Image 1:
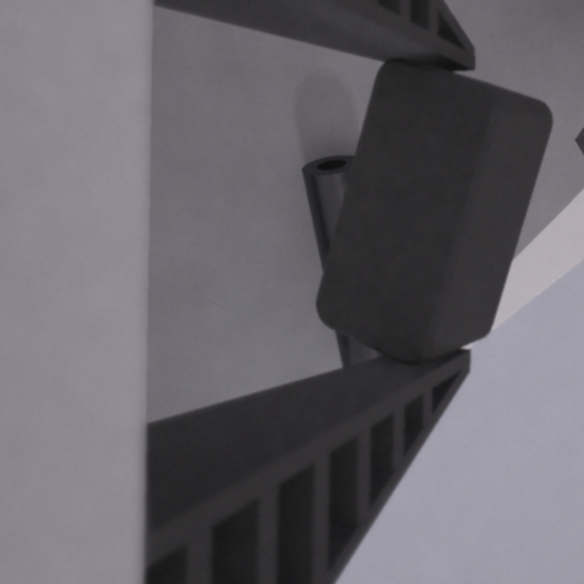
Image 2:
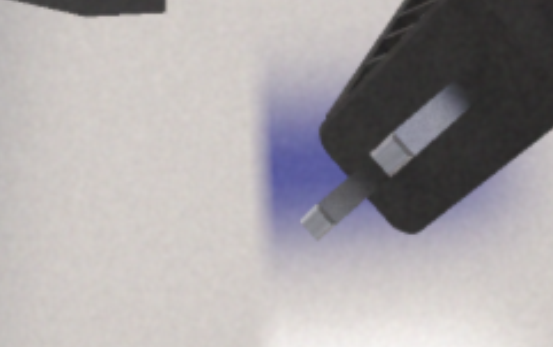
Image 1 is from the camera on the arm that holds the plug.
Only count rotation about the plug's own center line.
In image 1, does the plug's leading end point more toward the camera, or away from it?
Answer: away
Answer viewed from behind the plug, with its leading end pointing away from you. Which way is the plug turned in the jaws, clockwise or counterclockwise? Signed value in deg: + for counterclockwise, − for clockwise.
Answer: -17
